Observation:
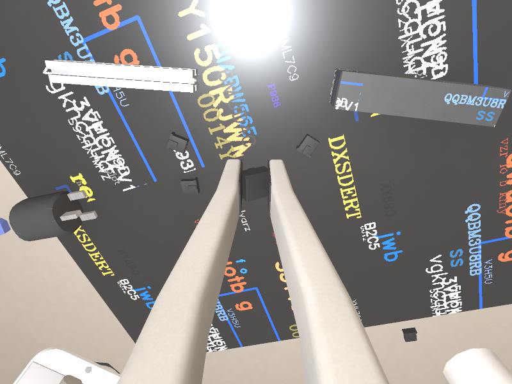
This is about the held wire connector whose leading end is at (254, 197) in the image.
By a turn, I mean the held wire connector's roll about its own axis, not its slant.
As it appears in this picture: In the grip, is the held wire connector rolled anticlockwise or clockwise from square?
anticlockwise
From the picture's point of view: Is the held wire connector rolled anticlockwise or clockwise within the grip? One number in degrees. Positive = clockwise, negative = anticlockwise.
-28.5
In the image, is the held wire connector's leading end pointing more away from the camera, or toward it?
away
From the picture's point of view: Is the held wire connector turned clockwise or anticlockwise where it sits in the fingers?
anticlockwise
